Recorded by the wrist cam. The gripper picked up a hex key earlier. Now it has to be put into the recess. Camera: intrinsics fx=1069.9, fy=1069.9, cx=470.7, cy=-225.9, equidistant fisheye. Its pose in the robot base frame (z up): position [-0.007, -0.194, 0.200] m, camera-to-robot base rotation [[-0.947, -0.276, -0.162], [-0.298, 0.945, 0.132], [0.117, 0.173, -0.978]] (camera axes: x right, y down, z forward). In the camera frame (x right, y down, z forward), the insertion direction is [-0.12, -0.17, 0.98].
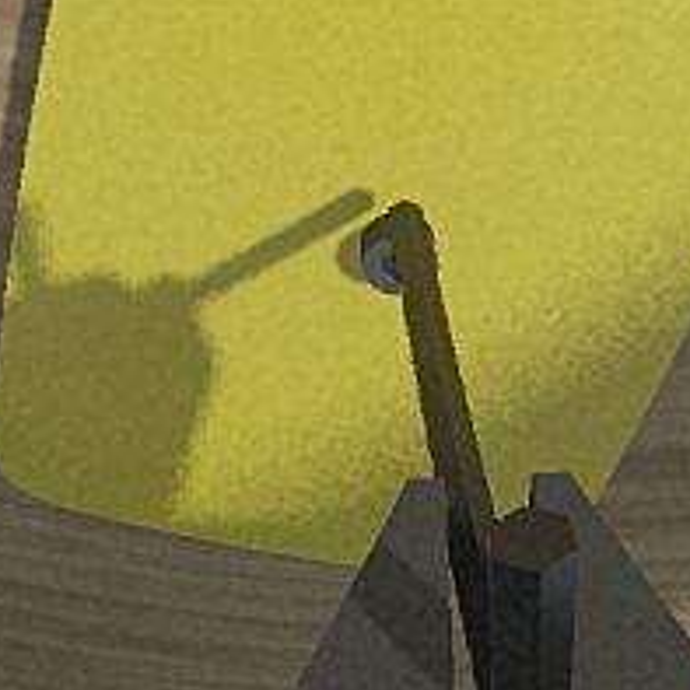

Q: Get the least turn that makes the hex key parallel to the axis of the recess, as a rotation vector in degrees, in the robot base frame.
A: [-2, 2, 0]
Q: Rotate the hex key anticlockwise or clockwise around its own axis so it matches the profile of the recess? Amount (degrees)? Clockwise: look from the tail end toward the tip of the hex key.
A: Hard to tell from this view: probably between 43° clockwise and 15° clockwise. I'd look again from closer, or from another side.
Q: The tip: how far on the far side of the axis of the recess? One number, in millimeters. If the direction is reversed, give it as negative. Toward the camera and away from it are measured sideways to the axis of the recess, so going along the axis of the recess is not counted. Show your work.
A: Tip at (404, 214), recess at (400, 266)
Gap along the axis ≈ 2.6 mm
Pushed straight in, it lands at (403, 200)
Its miss has a component of 65.9 px nearer to the camera
Scale that way ≈ 7.8 px/mm
Offset = 65.9 / 7.8 = 8.4 mm
Final answer: -8.4
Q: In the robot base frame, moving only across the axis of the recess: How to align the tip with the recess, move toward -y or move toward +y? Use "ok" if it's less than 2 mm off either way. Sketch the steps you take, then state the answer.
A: Move to the right ≈ -1.0 mm, along [-0.93, -0.36, 0.00]
Move further from the camera ≈ 8.5 mm, along [-0.36, 0.93, 0.00]
y: -1.0 × -0.36 + 8.5 × 0.93 = 8.3 mm
Final answer: +y
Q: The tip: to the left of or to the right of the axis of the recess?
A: right
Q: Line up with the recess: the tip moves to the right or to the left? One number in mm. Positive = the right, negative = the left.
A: -1.0
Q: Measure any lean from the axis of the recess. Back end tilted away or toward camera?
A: toward
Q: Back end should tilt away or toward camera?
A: away
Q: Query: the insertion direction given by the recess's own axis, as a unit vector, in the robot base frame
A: [0.00, 0.00, -1.00]
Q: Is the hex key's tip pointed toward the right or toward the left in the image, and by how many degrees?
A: Toward the left, 2°
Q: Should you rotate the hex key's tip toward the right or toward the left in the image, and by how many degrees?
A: Toward the right, 2°
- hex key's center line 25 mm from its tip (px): (436, 373)
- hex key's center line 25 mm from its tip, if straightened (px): (424, 380)
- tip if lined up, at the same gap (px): (401, 281)
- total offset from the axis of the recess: 8.5 mm
